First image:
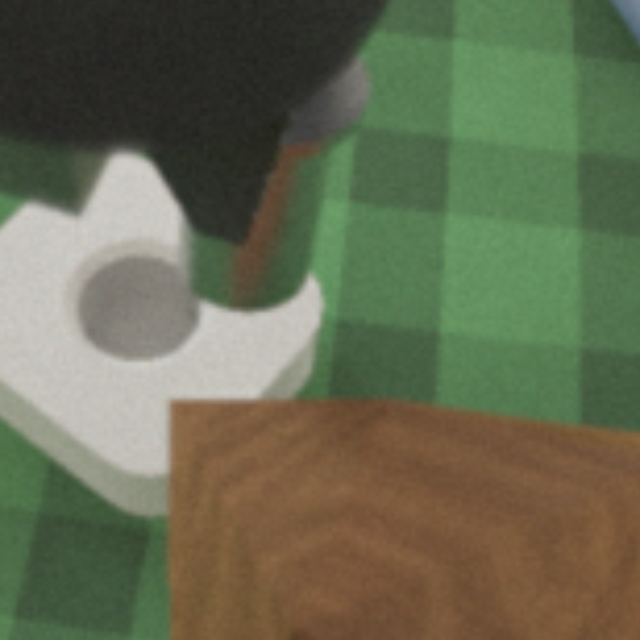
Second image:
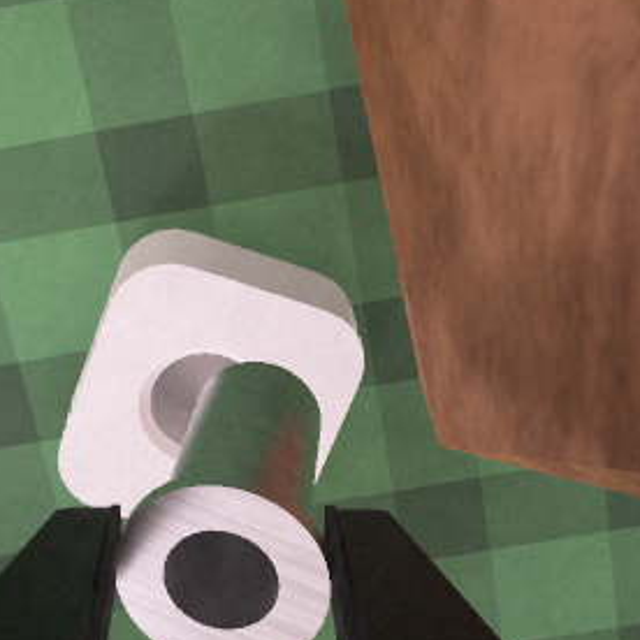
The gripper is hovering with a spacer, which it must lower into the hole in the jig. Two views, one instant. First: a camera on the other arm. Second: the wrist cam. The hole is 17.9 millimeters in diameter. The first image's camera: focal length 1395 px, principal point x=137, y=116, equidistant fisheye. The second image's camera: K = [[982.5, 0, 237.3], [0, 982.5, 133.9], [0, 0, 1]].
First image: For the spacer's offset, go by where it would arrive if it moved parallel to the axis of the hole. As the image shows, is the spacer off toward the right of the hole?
Yes

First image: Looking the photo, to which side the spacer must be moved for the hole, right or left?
Left

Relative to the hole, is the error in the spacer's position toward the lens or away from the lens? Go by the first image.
Toward the lens

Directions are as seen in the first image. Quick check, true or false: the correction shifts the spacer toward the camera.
False

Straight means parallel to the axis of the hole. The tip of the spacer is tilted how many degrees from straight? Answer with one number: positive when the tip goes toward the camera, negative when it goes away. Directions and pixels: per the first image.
+9°
